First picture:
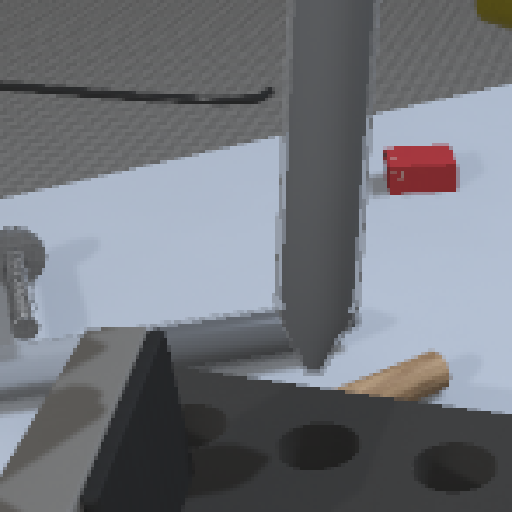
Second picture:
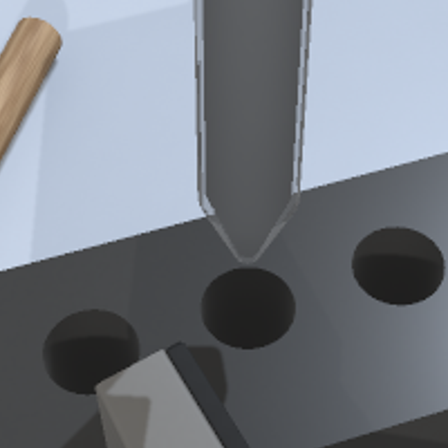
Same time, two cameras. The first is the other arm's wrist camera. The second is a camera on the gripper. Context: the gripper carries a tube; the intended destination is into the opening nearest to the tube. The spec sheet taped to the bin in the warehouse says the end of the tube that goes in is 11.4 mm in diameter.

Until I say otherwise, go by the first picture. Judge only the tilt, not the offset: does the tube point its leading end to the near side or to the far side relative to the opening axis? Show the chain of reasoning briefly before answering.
If it were straight, the tube would be seen about 59° from end-on
It's seen about 65° from end-on
Its top leans 65 - 59 = 6° to the far side, so its leading end points to the near side
So: near side

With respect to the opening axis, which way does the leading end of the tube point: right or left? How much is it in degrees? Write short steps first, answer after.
Leading end at (313, 372)
30 mm back along its center line: (325, 162)
If it were straight, that would be at (299, 168)
The difference has a component of 26.1 px right
At about 7.94 px/mm, that's 26.1 / 7.94 = 3.3 mm
Its top leans asin(3.3 / 30) = 6° that way, so its leading end points left
So: left, 6 deg

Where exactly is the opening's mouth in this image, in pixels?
(317, 446)

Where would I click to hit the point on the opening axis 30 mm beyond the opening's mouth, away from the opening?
(305, 254)

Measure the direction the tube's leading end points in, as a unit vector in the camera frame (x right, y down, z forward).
[-0.12, 0.93, 0.35]

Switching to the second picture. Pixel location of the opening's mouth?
(248, 307)

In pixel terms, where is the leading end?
(247, 254)

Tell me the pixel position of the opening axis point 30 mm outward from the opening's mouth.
(245, 162)

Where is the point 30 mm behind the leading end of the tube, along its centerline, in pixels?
(251, 57)

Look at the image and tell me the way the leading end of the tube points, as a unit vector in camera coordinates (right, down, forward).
[-0.03, 0.65, 0.76]

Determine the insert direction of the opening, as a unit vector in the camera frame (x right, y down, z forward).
[-0.01, 0.54, 0.84]

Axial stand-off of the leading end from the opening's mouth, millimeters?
12.1 mm

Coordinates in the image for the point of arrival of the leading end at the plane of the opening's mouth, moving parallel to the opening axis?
(248, 307)

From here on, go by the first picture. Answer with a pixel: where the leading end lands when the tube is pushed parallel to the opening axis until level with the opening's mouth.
(318, 446)

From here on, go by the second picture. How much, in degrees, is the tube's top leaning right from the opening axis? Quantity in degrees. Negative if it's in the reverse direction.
1

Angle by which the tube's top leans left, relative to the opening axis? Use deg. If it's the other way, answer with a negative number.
-1

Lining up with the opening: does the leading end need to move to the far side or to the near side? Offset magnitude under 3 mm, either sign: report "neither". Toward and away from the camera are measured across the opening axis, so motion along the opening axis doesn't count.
neither
